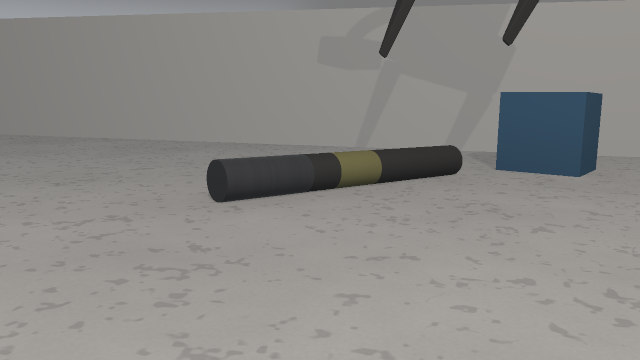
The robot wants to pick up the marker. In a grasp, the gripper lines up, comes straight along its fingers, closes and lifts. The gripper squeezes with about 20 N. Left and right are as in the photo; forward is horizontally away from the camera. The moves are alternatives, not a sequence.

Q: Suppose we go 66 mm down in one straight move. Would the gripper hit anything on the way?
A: Yes

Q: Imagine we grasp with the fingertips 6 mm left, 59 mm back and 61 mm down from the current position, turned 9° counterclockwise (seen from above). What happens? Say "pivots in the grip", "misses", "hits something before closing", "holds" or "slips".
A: holds

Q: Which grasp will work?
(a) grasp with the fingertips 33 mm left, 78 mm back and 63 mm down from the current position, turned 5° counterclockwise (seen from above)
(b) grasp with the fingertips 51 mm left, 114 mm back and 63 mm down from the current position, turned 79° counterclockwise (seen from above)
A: (a)

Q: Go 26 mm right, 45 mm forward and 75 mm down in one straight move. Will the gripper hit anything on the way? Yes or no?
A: Yes

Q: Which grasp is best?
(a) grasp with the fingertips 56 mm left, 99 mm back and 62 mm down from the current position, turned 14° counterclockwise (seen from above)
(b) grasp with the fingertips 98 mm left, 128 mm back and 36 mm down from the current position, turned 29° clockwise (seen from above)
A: (a)

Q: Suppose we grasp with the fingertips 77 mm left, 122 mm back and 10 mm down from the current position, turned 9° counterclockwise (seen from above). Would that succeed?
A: No.

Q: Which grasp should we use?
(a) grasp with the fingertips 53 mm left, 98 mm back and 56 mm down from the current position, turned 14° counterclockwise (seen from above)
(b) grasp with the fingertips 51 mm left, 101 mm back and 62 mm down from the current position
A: (b)

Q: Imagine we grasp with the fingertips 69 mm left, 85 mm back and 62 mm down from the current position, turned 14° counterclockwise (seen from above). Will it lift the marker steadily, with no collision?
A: Yes

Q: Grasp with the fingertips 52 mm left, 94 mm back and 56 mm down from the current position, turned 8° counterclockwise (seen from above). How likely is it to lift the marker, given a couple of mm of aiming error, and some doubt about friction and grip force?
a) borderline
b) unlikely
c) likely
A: a

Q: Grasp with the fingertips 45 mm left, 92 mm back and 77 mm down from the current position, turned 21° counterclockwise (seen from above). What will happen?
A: A finger hits the table on the way in.
